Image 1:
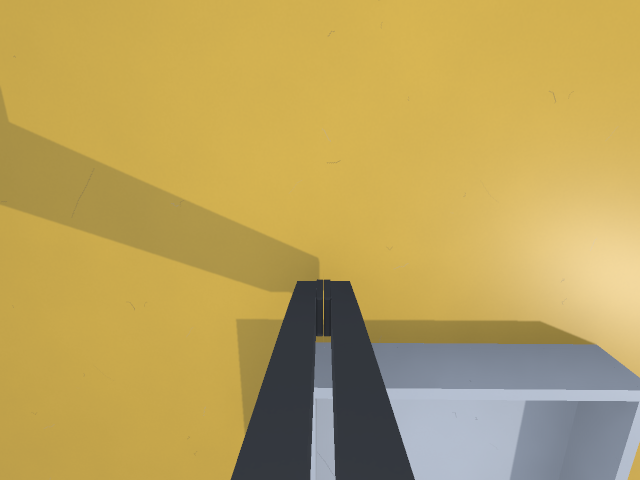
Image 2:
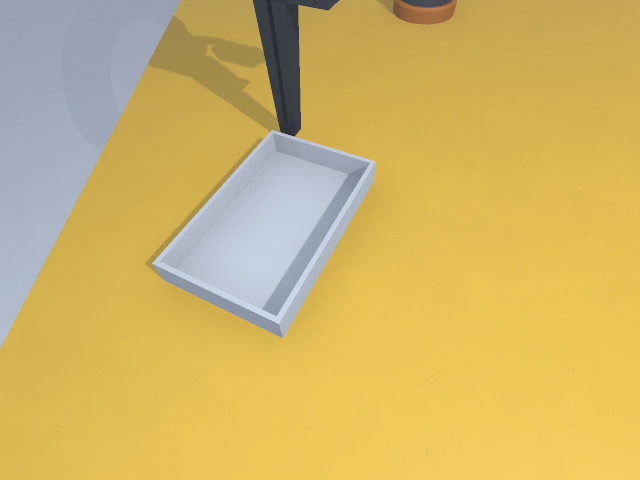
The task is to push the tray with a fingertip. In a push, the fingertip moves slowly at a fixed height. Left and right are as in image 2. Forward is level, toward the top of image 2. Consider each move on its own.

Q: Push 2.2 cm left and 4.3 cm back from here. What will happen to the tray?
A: It slides, and turns counterclockwise by about 5° (seen from above).

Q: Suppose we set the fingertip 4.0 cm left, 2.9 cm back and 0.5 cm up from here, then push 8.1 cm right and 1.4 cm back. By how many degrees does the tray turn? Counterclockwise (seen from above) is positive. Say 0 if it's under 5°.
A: -32

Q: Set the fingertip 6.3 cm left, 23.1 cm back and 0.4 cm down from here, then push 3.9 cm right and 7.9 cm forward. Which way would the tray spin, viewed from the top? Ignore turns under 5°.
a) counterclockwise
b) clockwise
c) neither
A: c

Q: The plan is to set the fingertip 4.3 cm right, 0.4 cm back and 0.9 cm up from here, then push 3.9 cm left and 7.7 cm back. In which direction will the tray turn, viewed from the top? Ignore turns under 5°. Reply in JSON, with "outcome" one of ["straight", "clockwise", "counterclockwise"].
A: {"outcome": "straight"}

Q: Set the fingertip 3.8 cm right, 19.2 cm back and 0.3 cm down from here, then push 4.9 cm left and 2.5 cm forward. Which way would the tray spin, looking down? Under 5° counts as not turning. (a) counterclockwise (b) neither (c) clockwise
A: c

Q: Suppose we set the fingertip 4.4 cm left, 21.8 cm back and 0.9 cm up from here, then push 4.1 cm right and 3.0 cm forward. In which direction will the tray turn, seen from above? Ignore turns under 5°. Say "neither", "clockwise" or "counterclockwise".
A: counterclockwise
